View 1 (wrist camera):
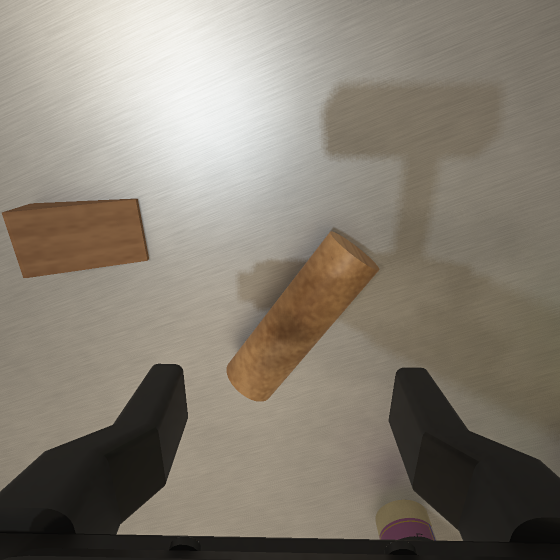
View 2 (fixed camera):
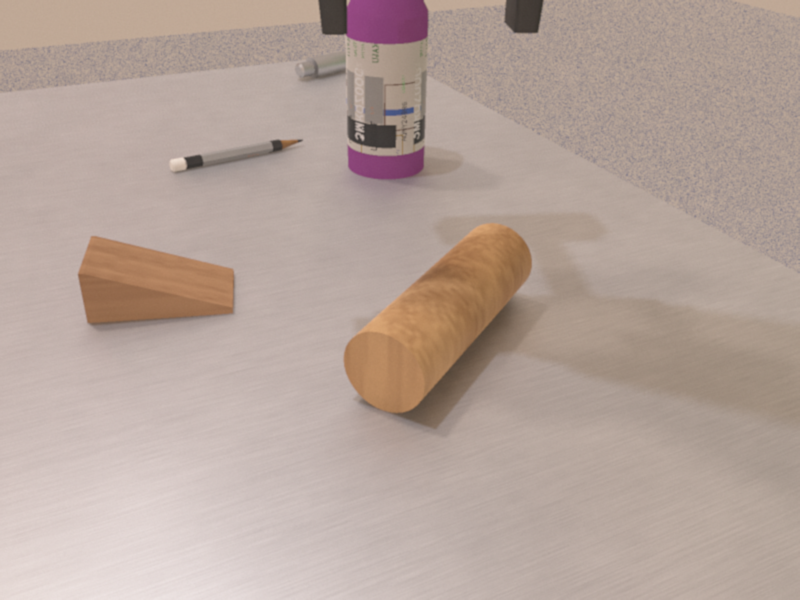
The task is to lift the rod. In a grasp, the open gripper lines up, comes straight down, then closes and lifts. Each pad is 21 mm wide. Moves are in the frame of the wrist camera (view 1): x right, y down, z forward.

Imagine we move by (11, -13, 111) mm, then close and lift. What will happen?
It's held firmly, and lifts cleanly.

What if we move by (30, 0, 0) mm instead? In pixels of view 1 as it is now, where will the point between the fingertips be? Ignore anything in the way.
(388, 395)
